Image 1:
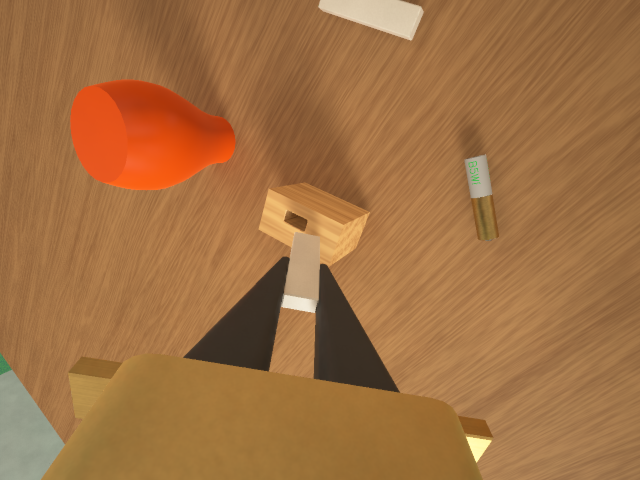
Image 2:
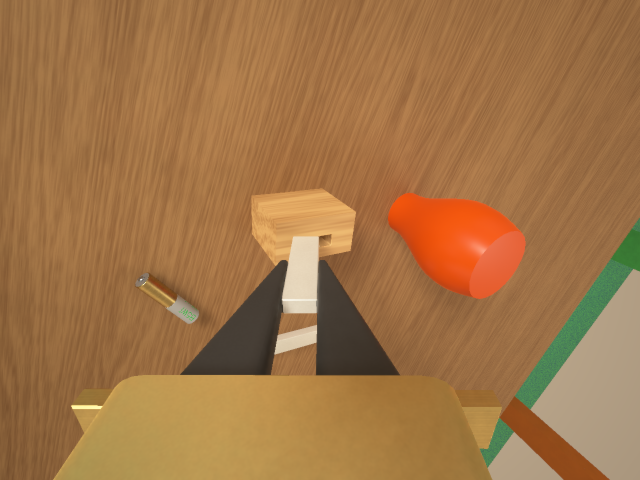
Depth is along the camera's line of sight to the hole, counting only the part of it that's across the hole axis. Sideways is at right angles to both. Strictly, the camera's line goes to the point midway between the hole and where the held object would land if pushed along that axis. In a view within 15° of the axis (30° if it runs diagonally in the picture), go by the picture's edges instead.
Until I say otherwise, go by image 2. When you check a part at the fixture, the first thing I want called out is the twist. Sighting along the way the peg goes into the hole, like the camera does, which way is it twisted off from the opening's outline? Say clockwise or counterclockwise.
counterclockwise

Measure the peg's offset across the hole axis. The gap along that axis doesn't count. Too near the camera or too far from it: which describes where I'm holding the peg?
Too near the camera.

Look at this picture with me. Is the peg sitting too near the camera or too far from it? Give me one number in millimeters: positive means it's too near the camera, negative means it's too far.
+11.8 mm

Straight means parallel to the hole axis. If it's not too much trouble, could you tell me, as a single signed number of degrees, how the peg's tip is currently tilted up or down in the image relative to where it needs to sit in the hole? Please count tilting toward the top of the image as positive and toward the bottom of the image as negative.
+19°

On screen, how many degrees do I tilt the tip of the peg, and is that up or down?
19°, down

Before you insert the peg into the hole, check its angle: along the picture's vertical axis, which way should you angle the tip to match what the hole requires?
Down

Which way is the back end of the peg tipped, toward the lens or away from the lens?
Toward the lens

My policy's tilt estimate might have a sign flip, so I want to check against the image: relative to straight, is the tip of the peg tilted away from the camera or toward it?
The tip is tilted away from the camera.

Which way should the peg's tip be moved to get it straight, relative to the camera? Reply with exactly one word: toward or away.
toward
